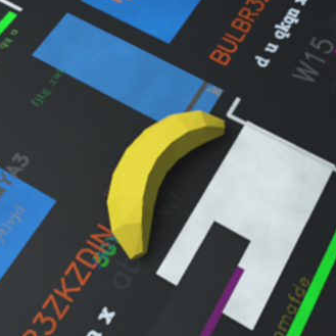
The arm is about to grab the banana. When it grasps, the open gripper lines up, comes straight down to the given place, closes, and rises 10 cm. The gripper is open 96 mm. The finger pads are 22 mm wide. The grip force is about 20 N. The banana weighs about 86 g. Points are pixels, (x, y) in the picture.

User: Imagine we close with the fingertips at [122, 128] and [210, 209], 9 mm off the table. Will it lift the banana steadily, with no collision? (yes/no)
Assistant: yes
